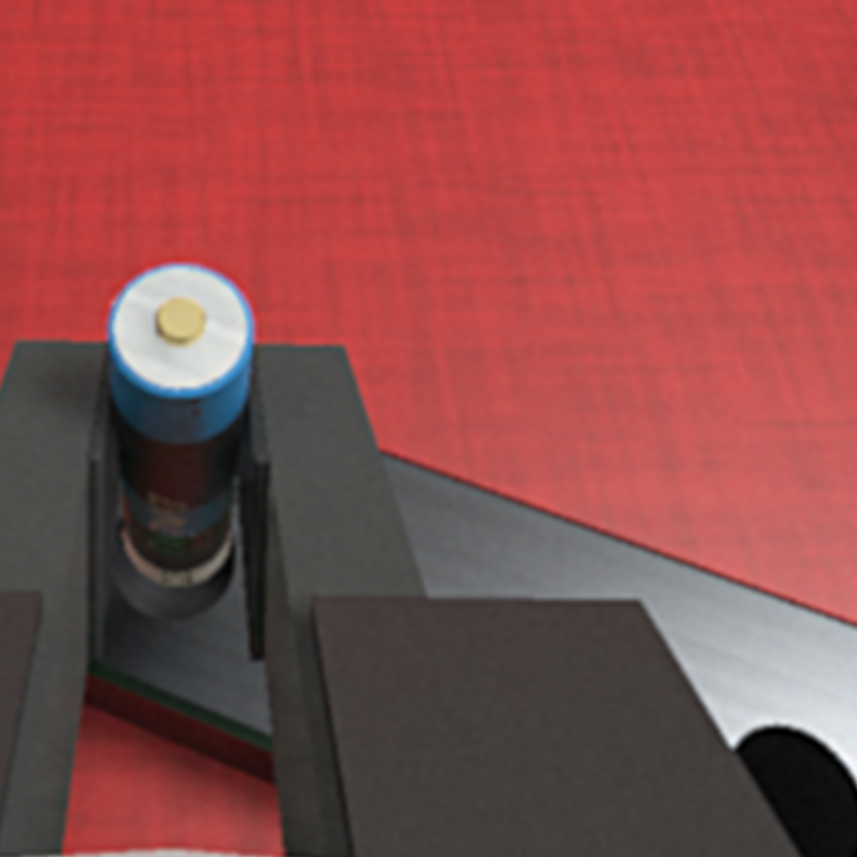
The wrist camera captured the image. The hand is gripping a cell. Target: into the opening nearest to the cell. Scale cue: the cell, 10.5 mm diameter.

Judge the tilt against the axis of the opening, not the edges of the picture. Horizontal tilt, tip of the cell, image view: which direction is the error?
Right
